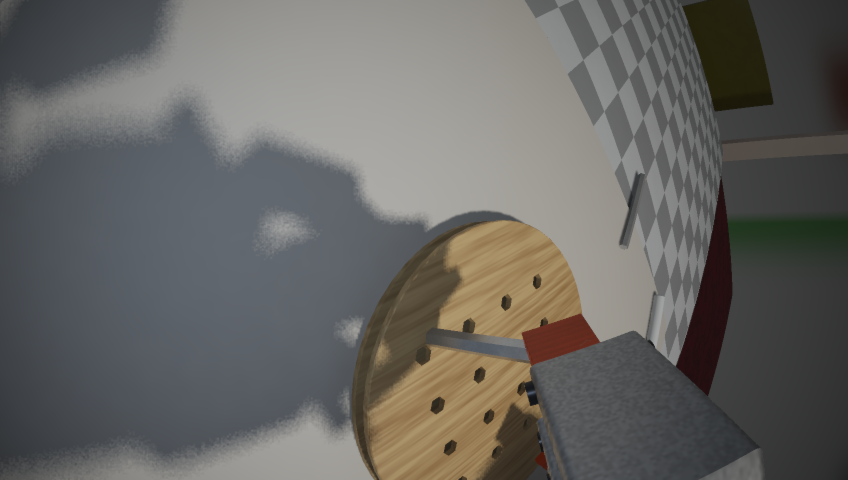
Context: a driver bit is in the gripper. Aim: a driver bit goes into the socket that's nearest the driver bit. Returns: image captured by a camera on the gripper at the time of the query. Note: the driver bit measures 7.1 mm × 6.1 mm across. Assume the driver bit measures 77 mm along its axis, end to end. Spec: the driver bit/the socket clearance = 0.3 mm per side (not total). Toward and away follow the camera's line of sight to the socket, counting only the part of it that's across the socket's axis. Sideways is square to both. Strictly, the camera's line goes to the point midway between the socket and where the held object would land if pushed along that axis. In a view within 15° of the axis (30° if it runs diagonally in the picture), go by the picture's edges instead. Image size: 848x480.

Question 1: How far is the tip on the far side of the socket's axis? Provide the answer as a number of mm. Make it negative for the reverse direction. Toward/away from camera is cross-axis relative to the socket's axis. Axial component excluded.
+0.3
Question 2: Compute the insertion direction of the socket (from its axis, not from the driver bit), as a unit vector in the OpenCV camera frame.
[-0.62, 0.00, 0.78]
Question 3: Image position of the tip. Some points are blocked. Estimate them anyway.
(431, 336)
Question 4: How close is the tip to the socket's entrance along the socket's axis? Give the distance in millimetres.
0.5 mm
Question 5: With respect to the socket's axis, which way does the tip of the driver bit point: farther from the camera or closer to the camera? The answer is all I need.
closer
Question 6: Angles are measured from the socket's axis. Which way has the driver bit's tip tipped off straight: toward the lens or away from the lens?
Toward the lens, by 4.4°.
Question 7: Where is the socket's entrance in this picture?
(423, 355)
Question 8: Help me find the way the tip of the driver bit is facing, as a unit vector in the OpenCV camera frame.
[-0.70, 0.05, 0.72]
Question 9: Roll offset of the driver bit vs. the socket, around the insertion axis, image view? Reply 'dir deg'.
ccw 10.1
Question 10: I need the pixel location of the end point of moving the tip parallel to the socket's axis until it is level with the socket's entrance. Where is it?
(430, 336)
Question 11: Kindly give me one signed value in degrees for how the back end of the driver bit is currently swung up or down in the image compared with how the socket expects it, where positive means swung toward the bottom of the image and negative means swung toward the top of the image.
-4.8°
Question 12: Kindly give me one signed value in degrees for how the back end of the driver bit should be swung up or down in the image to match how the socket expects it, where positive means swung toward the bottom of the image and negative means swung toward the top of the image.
+4.8°
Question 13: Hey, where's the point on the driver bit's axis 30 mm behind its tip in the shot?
(499, 347)
